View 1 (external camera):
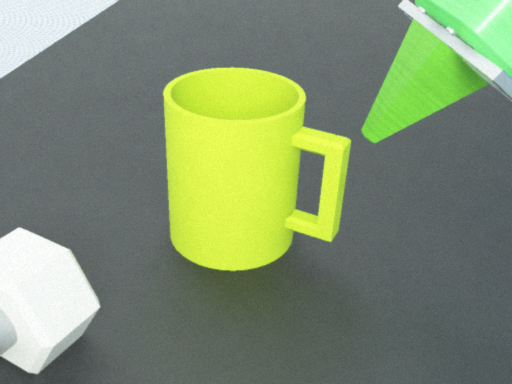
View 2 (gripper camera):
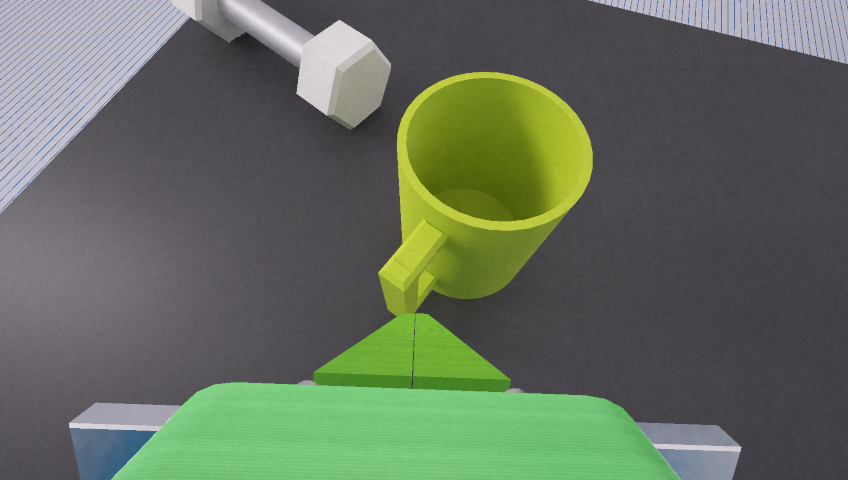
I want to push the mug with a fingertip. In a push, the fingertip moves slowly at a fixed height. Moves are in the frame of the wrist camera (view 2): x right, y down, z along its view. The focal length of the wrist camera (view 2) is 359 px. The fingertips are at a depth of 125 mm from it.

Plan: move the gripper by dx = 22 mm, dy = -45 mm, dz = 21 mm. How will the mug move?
It slides along with almost no turn.
